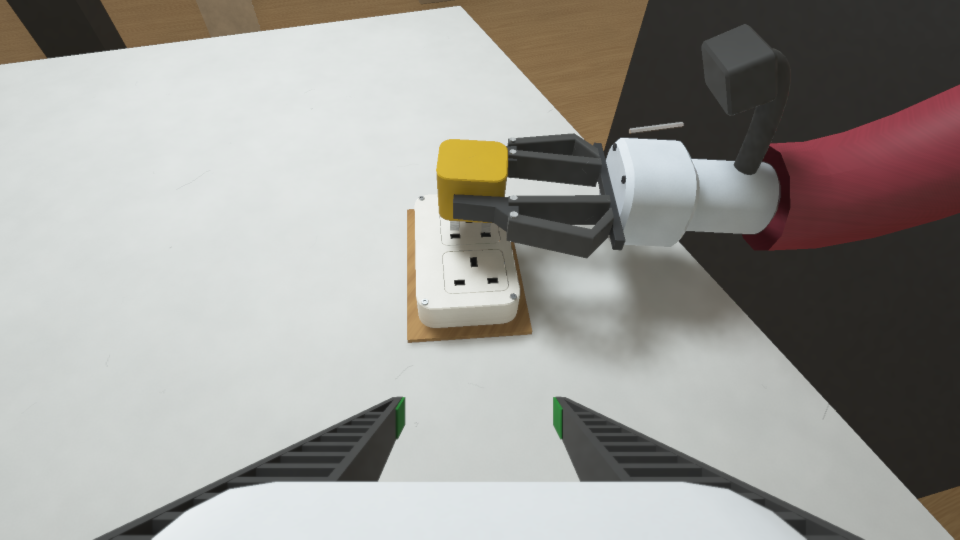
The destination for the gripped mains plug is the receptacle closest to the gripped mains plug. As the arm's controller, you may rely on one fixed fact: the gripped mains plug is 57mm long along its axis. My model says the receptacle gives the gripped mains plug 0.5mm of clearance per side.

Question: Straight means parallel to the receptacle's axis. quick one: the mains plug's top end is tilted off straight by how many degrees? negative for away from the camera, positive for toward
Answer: +5°

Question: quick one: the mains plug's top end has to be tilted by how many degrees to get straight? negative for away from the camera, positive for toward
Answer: -5°

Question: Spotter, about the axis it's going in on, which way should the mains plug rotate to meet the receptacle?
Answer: Counterclockwise

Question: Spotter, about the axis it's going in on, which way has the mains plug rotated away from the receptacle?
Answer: Clockwise
